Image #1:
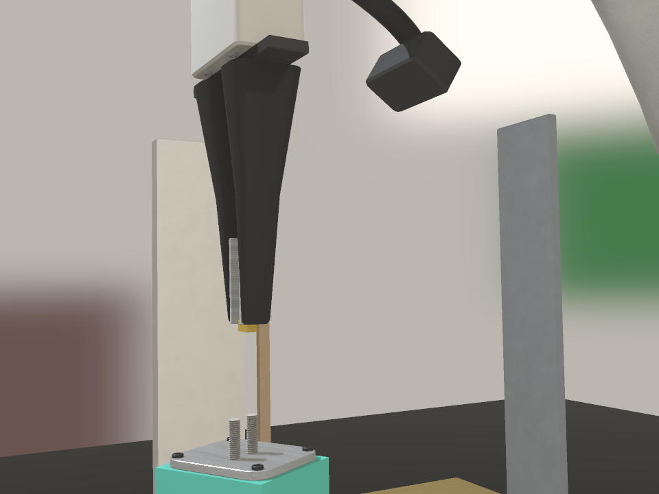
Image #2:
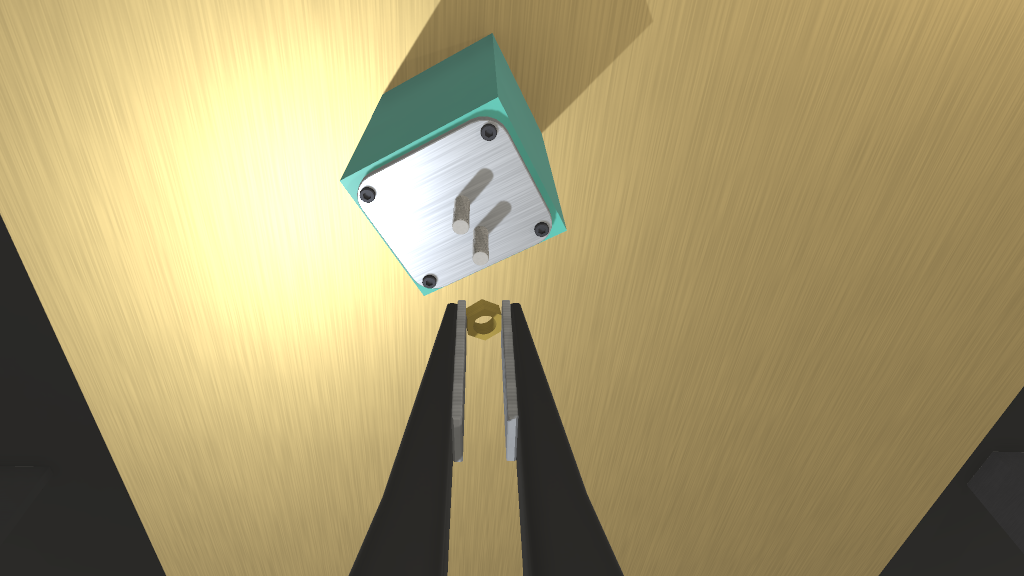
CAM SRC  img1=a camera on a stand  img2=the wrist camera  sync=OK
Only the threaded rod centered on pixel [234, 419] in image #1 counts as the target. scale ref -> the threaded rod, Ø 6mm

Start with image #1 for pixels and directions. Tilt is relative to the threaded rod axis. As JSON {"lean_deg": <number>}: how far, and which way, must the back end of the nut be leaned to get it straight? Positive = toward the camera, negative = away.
{"lean_deg": -8}
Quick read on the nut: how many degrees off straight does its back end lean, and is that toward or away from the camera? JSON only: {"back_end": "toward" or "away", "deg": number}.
{"back_end": "toward", "deg": 8}
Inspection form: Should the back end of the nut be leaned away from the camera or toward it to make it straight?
The back end should be leaned 8° away from the camera.
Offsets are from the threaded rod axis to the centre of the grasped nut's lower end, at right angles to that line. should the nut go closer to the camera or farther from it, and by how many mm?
closer to the camera, 3 mm
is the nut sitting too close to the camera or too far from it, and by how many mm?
too far from the camera, 3 mm
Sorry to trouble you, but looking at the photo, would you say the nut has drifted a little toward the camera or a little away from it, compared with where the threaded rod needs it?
away
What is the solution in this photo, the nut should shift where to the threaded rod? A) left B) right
A
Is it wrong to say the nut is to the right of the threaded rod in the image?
No
